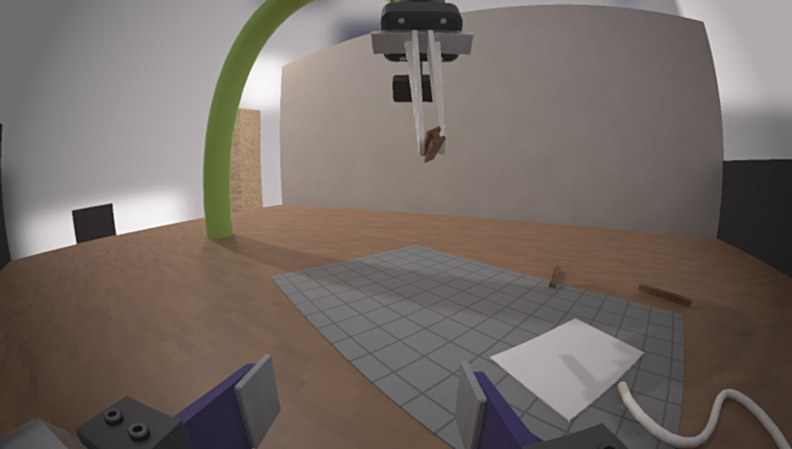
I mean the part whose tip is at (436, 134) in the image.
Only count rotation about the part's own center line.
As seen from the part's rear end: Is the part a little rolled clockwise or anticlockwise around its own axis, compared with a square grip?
Clockwise
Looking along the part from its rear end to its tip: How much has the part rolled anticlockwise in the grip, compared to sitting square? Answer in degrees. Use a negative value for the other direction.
-24
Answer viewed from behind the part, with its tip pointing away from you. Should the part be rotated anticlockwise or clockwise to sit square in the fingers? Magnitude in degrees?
Anticlockwise, 24°
